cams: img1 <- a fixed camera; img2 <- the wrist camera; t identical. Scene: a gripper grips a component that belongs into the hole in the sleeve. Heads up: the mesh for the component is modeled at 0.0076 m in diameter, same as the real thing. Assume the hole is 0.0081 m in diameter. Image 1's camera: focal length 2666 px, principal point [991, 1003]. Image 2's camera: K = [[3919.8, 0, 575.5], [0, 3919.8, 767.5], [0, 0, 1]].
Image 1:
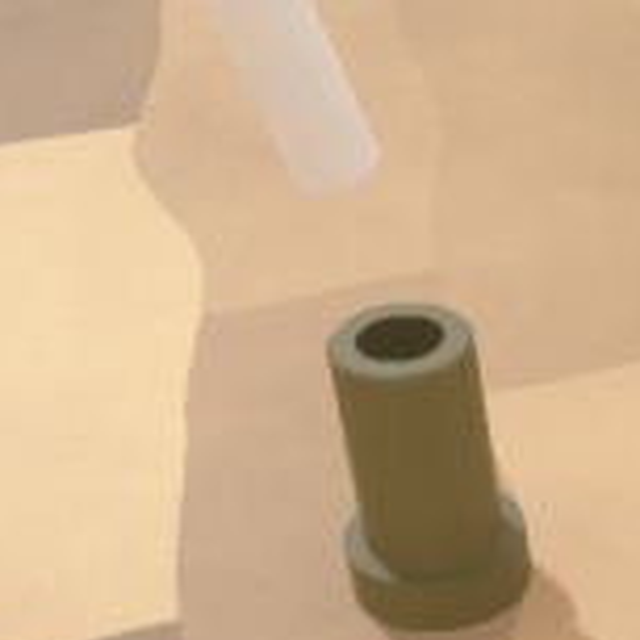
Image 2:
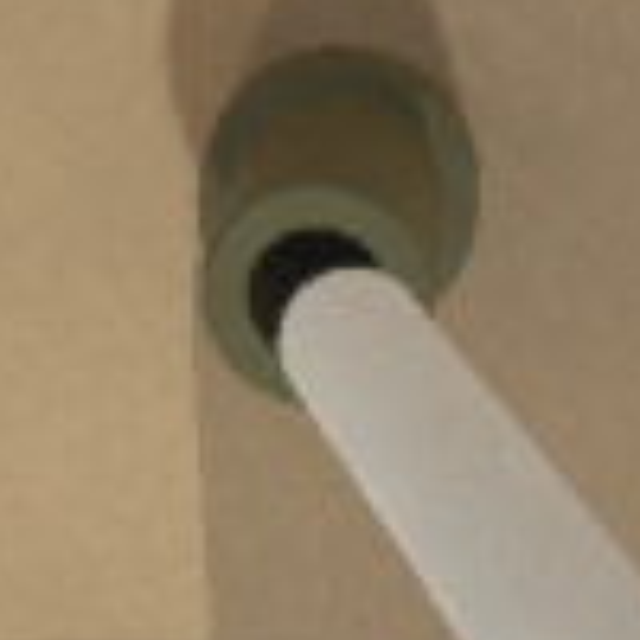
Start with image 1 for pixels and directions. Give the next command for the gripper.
Swing the component's rear end 13 degrees right and 3 degrees farther from the camera, pivoting on its tip. Shift the component 2.6 mm right and 3.2 mm farther from the camera. Then push it straight in.
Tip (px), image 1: [337, 167]
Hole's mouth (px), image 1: [399, 338]
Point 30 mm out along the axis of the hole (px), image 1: [342, 18]
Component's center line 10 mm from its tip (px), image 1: [288, 63]
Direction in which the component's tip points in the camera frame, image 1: [0.21, 0.61, 0.76]
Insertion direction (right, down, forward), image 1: [0.00, 0.71, 0.71]
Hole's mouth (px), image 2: [317, 296]
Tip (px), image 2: [351, 339]
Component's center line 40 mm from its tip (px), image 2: [525, 575]
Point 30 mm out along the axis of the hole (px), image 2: [282, 460]
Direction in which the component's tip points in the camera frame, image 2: [-0.24, -0.35, 0.91]
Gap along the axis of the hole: 18.7 mm
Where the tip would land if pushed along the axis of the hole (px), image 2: [368, 245]
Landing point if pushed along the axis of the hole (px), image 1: [373, 361]
